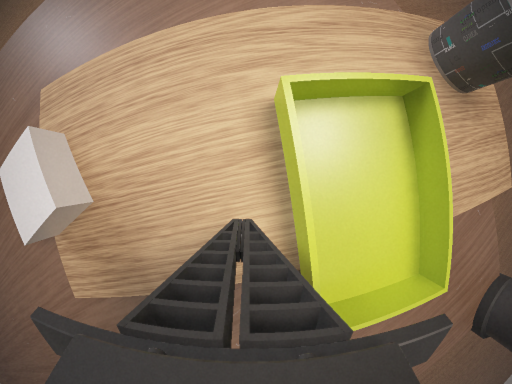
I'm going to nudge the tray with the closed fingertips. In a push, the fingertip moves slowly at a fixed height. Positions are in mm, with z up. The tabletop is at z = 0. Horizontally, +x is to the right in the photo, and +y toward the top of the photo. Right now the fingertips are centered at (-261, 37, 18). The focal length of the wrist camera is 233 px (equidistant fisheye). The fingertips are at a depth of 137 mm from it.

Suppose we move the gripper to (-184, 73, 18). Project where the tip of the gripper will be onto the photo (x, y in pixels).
(363, 164)

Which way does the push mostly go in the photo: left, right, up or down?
right

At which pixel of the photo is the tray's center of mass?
(373, 200)

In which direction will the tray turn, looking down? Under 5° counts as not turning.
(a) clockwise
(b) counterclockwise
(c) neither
a
